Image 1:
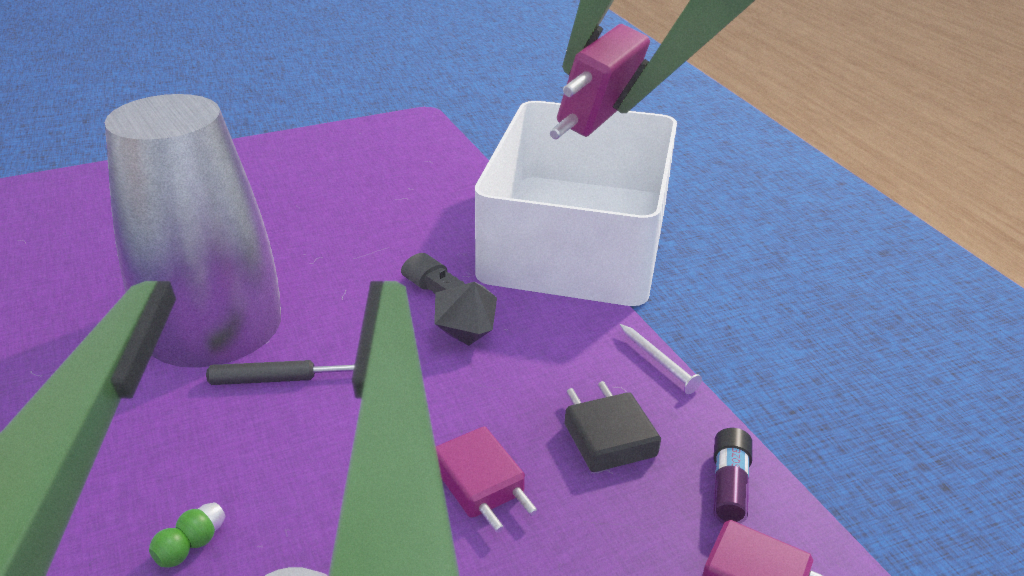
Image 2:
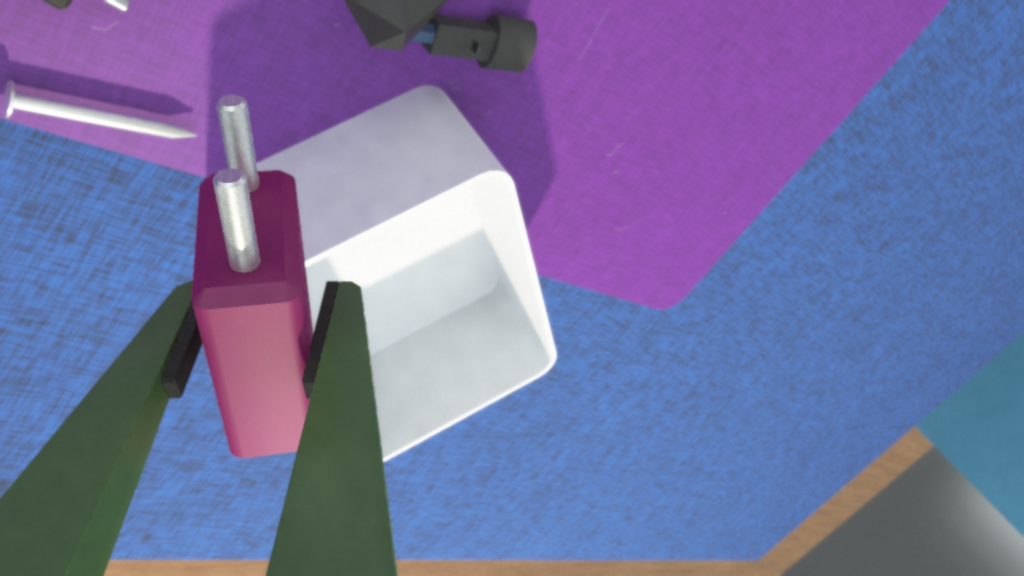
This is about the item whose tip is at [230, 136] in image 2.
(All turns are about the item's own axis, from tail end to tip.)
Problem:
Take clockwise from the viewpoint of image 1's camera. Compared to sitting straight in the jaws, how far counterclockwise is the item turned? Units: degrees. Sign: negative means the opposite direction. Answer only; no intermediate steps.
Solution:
12
